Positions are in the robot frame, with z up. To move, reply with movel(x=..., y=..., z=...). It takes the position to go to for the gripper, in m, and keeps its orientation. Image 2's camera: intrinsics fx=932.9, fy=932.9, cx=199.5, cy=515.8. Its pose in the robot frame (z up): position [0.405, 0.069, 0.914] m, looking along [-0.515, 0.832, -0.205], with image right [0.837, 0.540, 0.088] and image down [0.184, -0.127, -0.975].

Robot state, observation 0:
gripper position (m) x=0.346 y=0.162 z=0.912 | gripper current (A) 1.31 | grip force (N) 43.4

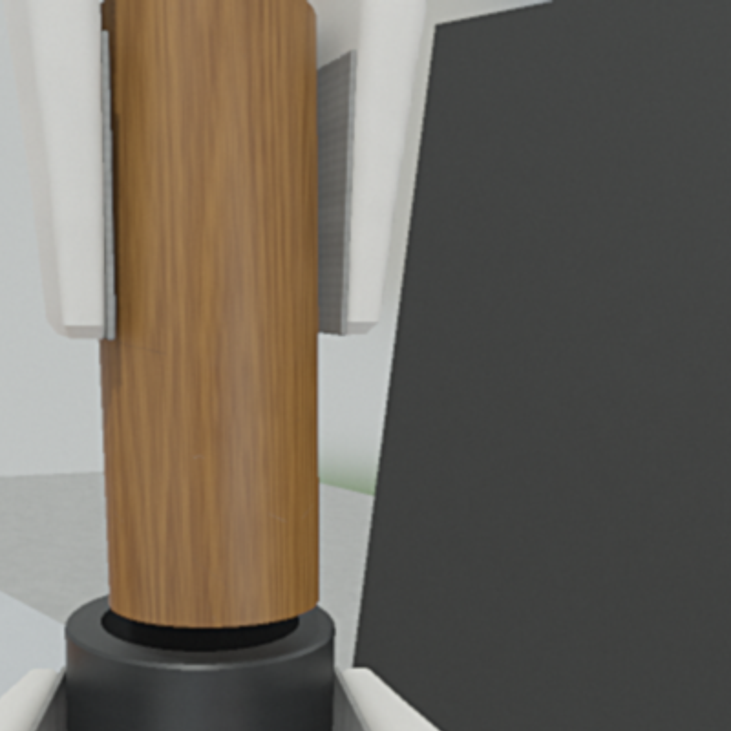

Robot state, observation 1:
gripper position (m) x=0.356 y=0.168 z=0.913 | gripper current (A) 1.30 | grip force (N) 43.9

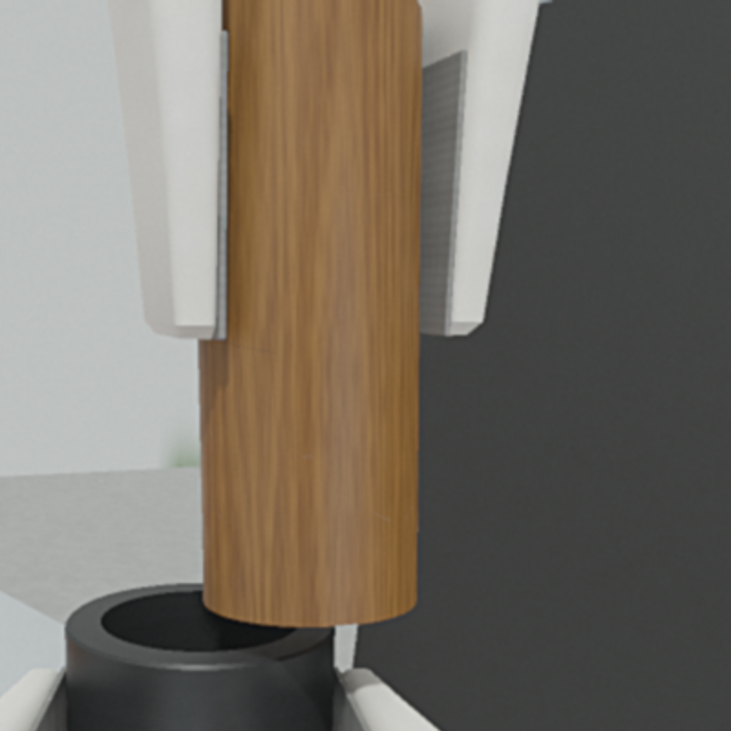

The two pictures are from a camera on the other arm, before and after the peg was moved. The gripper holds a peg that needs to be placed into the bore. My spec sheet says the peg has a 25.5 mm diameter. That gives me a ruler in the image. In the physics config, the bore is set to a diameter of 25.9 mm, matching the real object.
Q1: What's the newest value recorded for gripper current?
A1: 1.30 A

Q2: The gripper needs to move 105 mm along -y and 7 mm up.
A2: movel(x=0.356, y=0.063, z=0.920)

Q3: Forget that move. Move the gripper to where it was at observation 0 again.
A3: movel(x=0.346, y=0.162, z=0.912)
